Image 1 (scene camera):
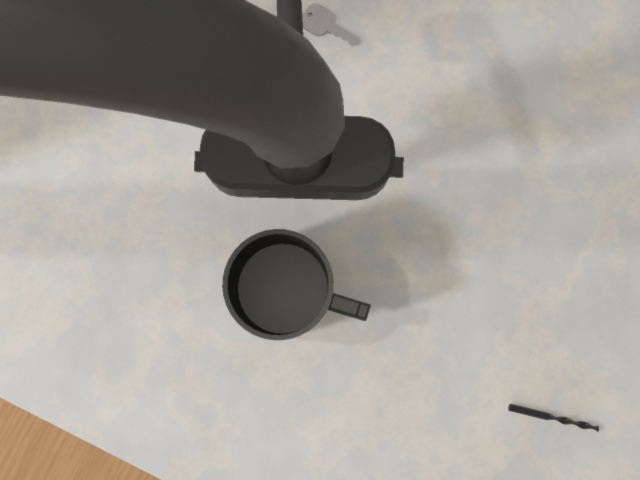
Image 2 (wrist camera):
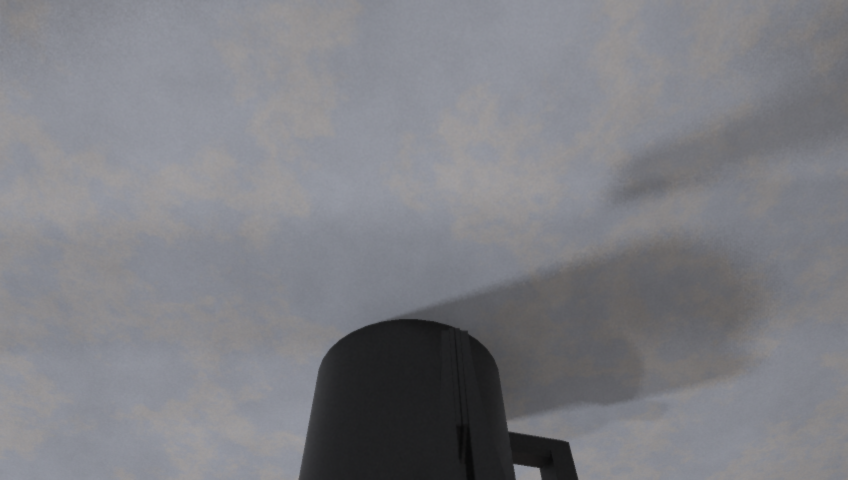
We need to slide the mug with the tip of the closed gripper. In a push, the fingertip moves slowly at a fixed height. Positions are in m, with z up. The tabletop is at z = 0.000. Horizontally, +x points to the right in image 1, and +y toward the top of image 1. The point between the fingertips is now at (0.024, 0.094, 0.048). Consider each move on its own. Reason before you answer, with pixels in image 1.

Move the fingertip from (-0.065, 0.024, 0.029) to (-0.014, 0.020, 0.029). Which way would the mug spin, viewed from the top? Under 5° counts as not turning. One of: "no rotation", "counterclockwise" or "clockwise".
Center of mass: (288, 289)
Path: (182, 283) to (251, 288)
Looking along the push, its line passes 0.001 m right of the center of mass.
That leaves almost no lever to turn it.
Answer: no rotation

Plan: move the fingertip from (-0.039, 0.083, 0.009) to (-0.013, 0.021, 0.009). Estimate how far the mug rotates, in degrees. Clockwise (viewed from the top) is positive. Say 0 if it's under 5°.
Center of mass: (288, 289)
Path: (220, 208) to (254, 289)
Looking along the push, its line passes 0.025 m right of the center of mass.
Pushing on the right turns it counterclockwise.
Answer: -33

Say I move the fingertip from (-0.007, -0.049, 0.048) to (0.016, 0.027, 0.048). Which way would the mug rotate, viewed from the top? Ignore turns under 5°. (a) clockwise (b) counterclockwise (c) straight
Center of mass: (288, 289)
Path: (256, 386) to (290, 277)
Looking along the push, its line passes 0.001 m left of the center of mass.
That leaves almost no lever to turn it.
Answer: c

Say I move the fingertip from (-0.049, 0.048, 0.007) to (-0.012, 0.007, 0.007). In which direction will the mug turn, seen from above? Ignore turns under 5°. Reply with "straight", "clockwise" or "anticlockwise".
Center of mass: (288, 289)
Path: (208, 254) to (255, 307)
Looking along the push, its line passes 0.028 m right of the center of mass.
Pushing on the right turns it counterclockwise.
Answer: anticlockwise

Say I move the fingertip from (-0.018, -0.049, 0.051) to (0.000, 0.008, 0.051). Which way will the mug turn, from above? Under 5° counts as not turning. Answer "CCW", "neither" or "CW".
Center of mass: (288, 289)
Path: (241, 386) to (266, 305)
Looking along the push, its line passes 0.011 m left of the center of mass.
Pushing on the left turns it clockwise.
Answer: CW

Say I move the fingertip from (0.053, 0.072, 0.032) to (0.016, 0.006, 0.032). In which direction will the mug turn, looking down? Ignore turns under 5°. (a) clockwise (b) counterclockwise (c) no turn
Center of mass: (288, 289)
Path: (340, 220) to (290, 308)
Looking along the push, its line passes 0.008 m left of the center of mass.
Pushing on the left turns it clockwise.
Answer: a

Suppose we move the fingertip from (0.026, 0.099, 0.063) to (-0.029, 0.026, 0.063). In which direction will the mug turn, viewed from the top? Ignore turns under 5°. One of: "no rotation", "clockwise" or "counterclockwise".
Center of mass: (288, 289)
Path: (303, 175) to (224, 278)
Looking along the push, its line passes 0.039 m right of the center of mass.
Pushing on the right turns it counterclockwise.
Answer: counterclockwise
